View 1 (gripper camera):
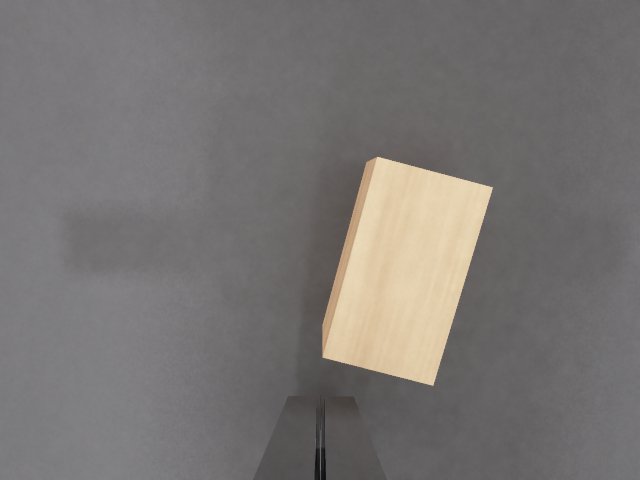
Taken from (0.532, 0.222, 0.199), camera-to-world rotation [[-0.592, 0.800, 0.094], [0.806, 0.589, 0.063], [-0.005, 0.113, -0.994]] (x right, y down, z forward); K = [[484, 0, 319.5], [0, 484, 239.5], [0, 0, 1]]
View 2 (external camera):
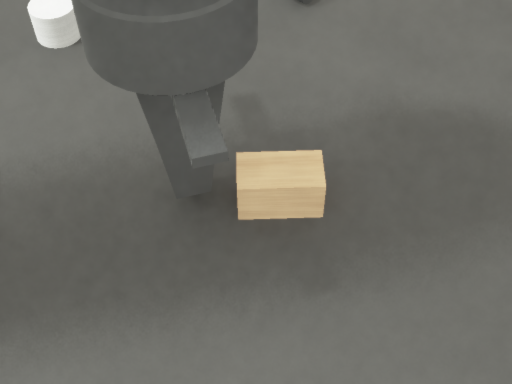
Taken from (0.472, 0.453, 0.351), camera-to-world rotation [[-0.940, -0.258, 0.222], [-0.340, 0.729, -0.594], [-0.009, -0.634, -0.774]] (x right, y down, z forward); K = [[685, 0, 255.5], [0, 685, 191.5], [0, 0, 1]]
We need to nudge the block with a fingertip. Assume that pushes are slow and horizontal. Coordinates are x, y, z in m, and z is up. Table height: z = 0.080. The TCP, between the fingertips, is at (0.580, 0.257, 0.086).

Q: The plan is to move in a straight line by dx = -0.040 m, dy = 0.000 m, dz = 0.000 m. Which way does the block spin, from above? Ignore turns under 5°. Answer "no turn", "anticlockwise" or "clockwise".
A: anticlockwise

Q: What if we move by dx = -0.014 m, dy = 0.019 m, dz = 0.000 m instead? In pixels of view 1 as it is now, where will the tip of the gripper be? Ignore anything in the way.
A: (416, 426)

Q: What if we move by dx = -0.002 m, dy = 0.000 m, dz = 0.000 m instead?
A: (326, 420)
